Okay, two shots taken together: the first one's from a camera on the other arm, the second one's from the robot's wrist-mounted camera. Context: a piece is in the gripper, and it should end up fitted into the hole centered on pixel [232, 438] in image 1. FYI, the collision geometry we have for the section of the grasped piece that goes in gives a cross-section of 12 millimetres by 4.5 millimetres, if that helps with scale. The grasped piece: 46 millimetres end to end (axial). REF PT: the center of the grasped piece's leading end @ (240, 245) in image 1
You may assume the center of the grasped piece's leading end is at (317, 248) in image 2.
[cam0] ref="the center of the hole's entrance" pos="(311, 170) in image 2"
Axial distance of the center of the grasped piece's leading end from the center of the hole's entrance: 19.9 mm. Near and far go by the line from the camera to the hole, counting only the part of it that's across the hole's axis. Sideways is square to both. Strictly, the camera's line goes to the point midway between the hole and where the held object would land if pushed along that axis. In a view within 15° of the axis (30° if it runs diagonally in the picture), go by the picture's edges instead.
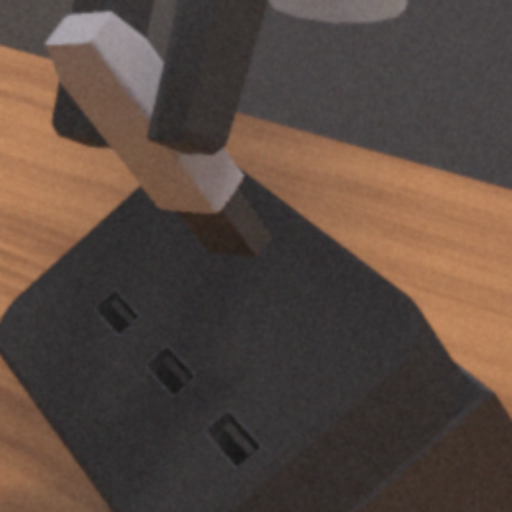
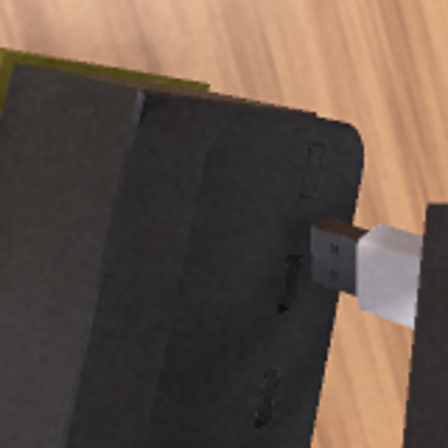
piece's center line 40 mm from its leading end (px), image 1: (100, 58)
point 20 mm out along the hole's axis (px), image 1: (169, 364)
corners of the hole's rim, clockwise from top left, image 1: (204, 431), (227, 410), (261, 446), (237, 468)
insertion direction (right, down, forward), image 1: [0.56, 0.54, 0.63]
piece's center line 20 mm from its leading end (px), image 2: (405, 277)
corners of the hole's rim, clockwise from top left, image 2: (310, 142), (323, 143), (313, 198), (299, 198)
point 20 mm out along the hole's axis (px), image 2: (385, 188)
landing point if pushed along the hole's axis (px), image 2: (240, 225)
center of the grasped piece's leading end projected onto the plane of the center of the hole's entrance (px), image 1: (297, 323)
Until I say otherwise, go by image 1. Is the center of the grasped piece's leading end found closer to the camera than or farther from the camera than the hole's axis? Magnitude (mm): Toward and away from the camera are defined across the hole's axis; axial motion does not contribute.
farther, 13.3 mm
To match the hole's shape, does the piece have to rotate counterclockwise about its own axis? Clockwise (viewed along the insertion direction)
no
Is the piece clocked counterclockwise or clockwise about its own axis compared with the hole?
counterclockwise
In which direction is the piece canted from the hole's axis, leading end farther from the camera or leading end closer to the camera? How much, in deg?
closer, 1.4 degrees
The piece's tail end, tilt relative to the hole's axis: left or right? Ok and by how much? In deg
left, 0.1 degrees
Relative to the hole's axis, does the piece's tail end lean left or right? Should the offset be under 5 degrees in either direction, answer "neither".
neither
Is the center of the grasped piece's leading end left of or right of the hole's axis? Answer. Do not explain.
right
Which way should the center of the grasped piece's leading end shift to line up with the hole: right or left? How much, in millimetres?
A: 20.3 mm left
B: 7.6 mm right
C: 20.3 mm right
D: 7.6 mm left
A
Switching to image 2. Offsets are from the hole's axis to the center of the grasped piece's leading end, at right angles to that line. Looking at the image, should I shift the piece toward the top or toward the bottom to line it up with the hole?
Shift it toward the top of the image.
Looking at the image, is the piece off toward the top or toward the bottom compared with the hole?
It's off toward the bottom of the image.
